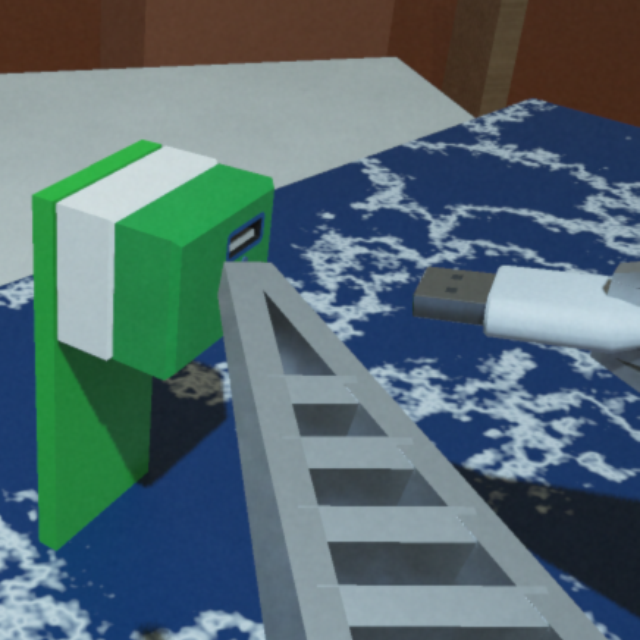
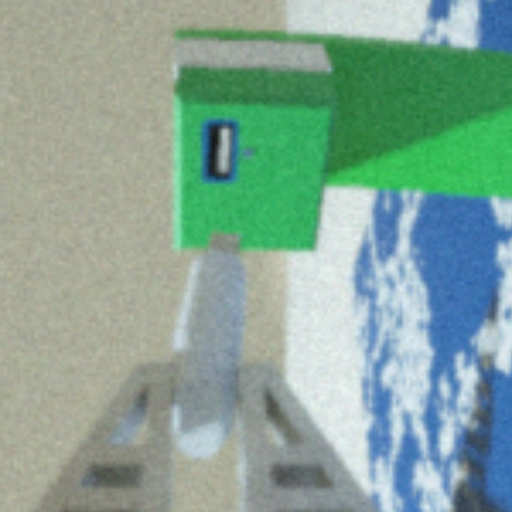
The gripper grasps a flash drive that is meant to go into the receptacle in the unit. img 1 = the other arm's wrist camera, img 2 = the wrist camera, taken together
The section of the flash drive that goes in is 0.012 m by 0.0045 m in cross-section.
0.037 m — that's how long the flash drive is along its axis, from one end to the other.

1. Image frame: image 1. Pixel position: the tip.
(419, 290)
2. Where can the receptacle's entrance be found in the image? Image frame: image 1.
(245, 237)
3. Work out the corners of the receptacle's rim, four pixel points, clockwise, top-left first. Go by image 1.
(230, 237), (262, 216), (260, 237), (228, 259)
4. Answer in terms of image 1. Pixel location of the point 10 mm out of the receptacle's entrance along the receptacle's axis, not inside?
(291, 251)
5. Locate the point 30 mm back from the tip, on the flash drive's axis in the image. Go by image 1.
(610, 313)
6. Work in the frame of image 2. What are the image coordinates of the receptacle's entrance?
(219, 152)
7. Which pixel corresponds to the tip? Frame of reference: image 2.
(224, 267)
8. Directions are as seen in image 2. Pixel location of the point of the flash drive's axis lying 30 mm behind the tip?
(205, 383)
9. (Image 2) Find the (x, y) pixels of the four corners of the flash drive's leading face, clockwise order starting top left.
(211, 231), (241, 233), (237, 301), (209, 299)
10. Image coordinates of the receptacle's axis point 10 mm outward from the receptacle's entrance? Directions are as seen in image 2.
(221, 179)
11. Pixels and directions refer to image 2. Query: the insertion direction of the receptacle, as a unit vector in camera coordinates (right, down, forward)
[0.01, -0.74, 0.67]
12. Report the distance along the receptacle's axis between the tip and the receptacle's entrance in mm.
35.3 mm
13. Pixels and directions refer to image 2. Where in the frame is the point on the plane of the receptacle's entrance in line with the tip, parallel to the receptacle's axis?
(219, 151)
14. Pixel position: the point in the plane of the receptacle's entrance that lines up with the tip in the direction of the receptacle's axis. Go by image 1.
(245, 237)
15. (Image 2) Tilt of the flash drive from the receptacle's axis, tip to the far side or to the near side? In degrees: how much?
far side, 11°
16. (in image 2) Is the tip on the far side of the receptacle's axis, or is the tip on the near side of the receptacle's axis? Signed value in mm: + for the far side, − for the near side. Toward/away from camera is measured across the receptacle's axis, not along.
0.0
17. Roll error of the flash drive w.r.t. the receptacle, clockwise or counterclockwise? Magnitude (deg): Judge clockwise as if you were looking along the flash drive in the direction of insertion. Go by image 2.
counterclockwise, 1°
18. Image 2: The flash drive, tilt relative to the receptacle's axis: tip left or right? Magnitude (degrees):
right, 6°
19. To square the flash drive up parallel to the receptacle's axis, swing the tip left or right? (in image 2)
left
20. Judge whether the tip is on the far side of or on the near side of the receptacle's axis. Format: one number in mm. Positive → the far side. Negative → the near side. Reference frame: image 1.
0.0
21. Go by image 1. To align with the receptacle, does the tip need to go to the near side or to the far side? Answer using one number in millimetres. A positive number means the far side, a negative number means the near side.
0.0
